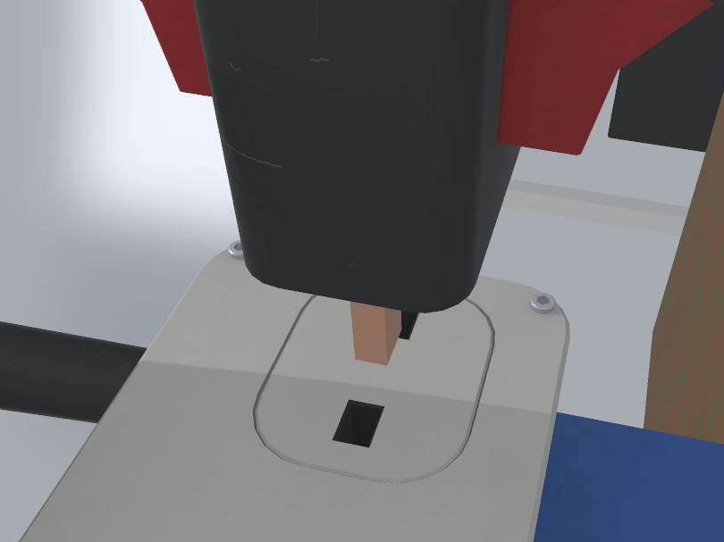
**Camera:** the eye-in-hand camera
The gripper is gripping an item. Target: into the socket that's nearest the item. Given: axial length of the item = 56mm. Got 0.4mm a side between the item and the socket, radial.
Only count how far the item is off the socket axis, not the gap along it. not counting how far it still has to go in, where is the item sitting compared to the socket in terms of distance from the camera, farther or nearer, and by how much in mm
nearer, 6 mm
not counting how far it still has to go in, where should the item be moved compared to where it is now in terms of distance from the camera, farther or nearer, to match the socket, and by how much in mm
farther, 6 mm
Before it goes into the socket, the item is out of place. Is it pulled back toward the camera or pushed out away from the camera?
Pulled back
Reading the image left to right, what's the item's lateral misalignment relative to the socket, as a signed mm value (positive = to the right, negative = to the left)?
+4 mm
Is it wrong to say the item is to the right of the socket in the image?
No
